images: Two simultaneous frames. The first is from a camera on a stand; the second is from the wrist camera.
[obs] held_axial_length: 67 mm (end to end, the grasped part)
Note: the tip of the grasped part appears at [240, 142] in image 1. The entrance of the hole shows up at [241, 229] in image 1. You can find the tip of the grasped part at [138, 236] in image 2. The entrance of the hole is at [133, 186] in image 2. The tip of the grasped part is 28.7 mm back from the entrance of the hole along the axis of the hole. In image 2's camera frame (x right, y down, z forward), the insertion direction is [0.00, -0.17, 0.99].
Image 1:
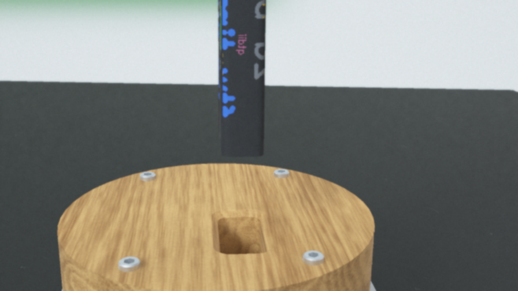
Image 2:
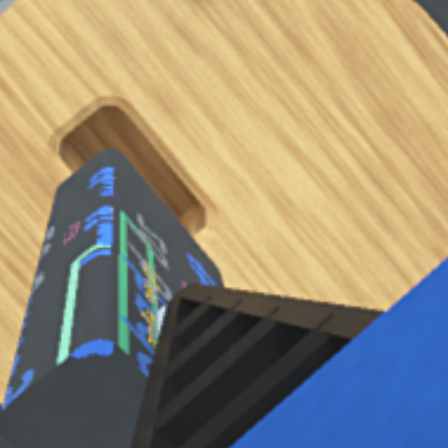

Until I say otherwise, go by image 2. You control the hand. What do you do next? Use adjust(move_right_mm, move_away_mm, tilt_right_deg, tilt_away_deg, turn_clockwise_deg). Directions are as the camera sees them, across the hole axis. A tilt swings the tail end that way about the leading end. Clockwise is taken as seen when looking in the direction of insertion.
adjust(-0.4, 0.2, 0, 0, 0)

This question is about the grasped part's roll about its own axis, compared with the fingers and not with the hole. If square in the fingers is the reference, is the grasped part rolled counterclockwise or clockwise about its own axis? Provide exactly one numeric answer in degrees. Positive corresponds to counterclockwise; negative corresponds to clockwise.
-5

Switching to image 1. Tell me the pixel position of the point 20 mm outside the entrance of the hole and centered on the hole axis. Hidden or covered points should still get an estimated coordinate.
[241, 169]

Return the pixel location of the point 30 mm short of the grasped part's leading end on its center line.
[240, 42]

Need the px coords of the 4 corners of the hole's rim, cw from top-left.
[217, 212], [259, 211], [268, 250], [220, 251]

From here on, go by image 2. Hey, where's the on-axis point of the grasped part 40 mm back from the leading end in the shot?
[145, 352]

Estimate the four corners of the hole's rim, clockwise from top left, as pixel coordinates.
[49, 149], [112, 99], [216, 223], [154, 271]

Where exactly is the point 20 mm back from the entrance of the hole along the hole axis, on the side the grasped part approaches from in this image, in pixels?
[135, 220]

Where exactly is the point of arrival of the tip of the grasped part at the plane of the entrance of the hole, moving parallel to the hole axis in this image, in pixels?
[135, 185]

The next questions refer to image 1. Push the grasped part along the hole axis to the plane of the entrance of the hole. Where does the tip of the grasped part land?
[239, 229]
